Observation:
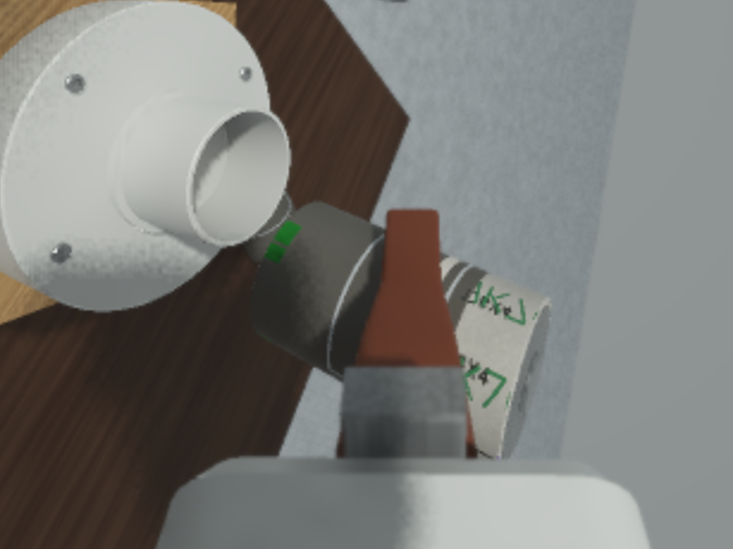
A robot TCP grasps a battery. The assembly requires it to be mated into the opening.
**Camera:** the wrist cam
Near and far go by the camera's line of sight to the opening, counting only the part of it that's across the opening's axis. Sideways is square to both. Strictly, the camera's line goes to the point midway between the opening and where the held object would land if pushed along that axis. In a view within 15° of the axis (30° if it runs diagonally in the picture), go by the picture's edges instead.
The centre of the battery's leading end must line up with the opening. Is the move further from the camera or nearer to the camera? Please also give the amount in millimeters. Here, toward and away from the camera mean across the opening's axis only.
Nearer, 10.3 mm

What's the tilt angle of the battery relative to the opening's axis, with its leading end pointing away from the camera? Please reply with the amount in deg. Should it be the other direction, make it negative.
-7

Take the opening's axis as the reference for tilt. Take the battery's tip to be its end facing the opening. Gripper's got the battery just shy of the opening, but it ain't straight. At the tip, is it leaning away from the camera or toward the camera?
Toward

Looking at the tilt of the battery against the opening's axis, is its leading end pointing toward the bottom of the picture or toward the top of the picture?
Up

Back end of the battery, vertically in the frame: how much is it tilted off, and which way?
7°, down

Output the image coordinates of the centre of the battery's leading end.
x=295, y=266

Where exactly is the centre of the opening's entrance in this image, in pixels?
x=244, y=174

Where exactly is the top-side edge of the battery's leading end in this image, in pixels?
x=321, y=202

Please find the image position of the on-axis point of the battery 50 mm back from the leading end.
x=478, y=356

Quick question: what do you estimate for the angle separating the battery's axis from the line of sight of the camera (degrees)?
61°

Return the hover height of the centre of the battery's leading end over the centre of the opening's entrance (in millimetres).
17.4 mm

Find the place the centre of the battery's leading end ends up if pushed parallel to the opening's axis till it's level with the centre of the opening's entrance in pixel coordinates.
x=245, y=250
